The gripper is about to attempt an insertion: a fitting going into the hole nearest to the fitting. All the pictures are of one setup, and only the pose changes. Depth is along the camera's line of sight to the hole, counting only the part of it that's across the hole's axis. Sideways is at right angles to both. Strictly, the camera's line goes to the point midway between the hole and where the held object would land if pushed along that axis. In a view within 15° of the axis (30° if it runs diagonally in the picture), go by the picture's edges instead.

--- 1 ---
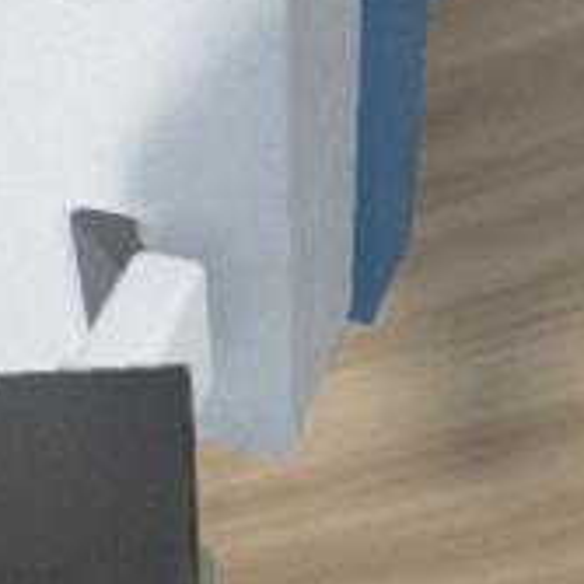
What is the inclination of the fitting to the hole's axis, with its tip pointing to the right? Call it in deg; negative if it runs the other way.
0

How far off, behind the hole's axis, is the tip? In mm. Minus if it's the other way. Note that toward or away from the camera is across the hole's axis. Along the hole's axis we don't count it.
-3.5

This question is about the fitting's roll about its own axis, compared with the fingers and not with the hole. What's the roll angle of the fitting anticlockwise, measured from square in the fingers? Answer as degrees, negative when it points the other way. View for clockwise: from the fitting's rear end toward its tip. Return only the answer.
0

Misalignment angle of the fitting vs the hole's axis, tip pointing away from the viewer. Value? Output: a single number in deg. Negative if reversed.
0

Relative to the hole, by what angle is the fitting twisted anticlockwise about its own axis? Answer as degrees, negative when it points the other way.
0

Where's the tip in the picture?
(175, 317)

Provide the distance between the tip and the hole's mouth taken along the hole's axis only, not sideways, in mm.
2.5 mm

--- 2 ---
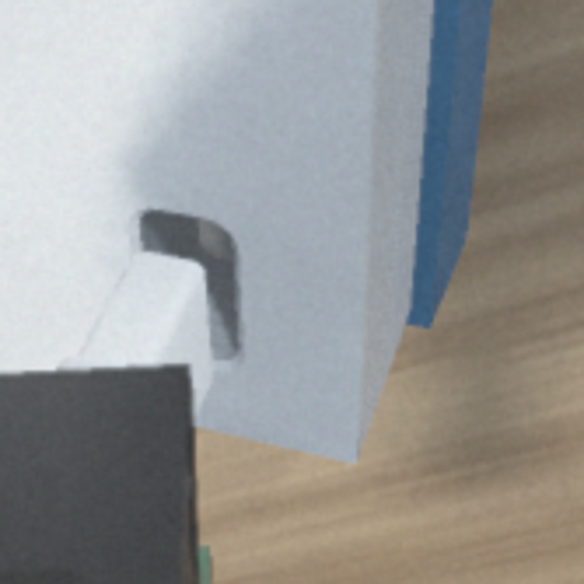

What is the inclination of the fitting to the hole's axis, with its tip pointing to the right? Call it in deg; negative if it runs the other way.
0

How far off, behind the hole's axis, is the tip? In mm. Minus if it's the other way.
0.0

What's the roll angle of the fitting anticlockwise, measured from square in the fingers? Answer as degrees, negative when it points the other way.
0

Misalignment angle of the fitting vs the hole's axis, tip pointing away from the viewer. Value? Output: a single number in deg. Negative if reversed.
0

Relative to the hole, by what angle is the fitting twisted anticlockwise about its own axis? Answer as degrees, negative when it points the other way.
0

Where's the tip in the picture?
(175, 317)

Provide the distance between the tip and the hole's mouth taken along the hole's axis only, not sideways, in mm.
3.3 mm

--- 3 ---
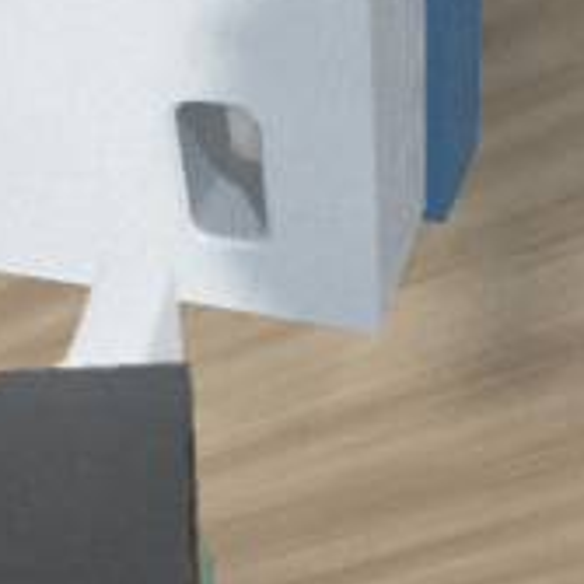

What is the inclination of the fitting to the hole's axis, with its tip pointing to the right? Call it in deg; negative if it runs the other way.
-7

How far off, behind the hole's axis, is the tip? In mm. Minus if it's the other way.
-2.0

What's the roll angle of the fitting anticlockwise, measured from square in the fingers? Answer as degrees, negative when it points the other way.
0

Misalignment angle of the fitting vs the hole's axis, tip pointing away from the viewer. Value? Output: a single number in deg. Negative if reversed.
5

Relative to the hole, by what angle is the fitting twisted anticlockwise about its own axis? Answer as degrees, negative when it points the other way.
-4

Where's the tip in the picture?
(145, 321)

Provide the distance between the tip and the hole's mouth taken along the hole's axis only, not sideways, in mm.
24.2 mm

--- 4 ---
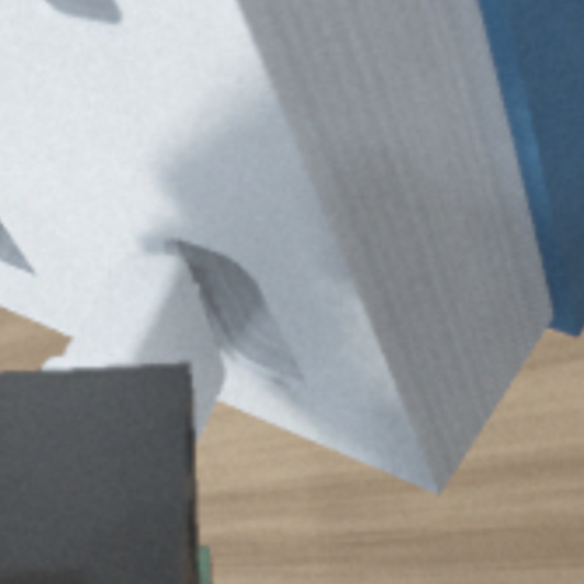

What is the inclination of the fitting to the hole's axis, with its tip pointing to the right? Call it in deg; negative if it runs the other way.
-9

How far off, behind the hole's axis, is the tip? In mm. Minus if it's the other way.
3.6

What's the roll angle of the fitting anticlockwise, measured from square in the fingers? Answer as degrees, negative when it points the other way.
13

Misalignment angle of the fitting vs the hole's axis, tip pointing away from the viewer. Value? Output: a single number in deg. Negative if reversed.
20

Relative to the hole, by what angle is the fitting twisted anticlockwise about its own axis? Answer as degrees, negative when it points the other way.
0

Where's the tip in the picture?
(175, 317)

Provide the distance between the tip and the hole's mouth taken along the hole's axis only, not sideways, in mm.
2.4 mm

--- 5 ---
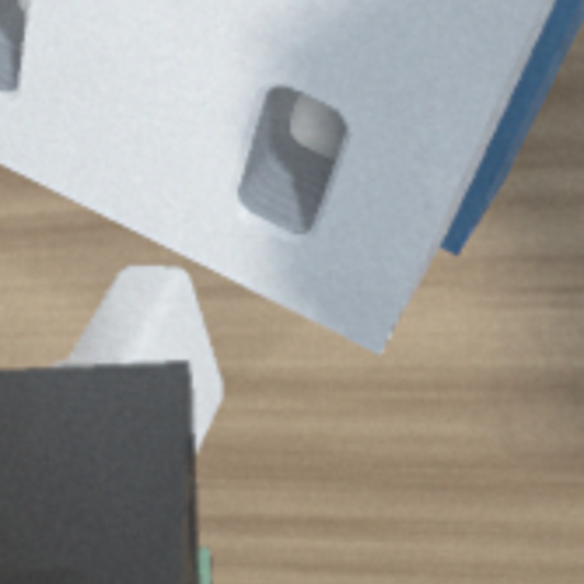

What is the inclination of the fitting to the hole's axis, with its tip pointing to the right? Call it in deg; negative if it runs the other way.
-5

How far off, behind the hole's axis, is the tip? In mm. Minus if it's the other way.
2.7

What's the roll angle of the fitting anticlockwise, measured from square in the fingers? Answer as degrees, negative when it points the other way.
12

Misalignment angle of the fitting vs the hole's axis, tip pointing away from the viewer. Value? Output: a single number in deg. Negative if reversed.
5

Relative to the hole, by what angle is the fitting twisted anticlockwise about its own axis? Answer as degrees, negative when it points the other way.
27

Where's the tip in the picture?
(174, 331)

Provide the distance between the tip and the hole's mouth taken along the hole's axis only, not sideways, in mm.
24.9 mm

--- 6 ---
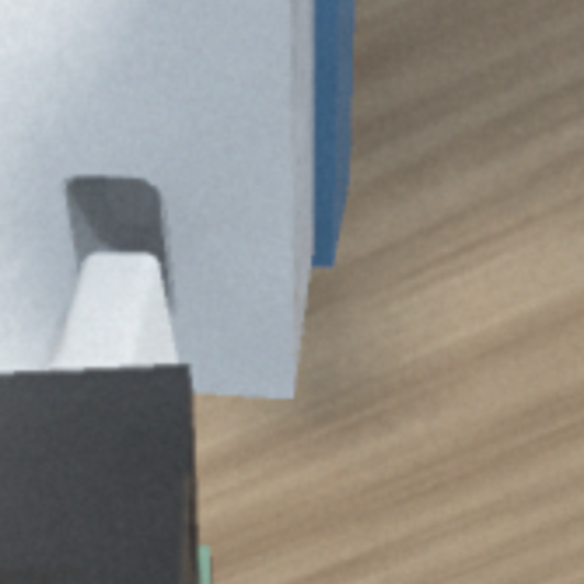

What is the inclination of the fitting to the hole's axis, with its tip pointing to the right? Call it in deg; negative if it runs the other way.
0

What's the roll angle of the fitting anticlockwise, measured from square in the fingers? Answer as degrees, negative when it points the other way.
4

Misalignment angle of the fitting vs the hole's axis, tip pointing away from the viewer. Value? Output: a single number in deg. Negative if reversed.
0

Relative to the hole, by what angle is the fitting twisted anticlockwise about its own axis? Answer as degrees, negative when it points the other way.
4

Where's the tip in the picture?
(134, 314)

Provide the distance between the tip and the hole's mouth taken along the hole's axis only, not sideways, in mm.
7.9 mm
